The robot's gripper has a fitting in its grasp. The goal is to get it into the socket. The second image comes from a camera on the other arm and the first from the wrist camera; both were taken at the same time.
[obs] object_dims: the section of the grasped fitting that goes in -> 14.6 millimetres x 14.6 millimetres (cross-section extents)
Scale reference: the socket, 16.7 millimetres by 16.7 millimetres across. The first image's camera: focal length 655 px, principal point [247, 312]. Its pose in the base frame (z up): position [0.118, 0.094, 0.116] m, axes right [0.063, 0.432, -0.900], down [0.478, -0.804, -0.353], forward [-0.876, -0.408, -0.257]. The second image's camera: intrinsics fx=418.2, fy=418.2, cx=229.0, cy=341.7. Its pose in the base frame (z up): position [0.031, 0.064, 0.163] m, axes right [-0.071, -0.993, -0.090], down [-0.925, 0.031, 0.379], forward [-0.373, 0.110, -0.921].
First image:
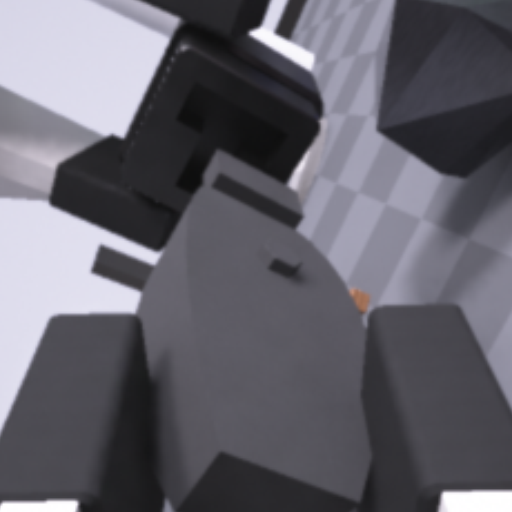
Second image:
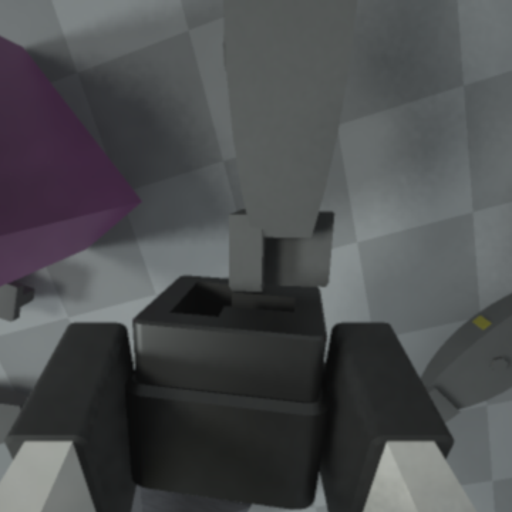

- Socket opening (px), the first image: [217, 153]
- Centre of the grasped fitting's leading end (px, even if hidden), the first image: [235, 205]
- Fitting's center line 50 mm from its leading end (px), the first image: [256, 402]
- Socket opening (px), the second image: [238, 299]
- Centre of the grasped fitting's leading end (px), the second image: [281, 282]
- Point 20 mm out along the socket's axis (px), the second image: [246, 153]
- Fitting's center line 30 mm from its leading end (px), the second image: [290, 64]
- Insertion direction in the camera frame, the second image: [-0.04, 0.92, 0.39]
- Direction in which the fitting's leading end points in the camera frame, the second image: [0.00, 0.94, 0.35]
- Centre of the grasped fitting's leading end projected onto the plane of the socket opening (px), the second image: [280, 291]
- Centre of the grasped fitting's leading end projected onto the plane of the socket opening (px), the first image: [235, 201]
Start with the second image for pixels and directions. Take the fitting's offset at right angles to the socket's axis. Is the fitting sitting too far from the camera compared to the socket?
Yes
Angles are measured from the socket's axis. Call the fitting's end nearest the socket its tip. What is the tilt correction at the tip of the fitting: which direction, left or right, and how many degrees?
Left, 2°
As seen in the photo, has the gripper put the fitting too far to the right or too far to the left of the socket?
It has put it too far to the right.
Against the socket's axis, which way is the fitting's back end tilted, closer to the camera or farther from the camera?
Farther
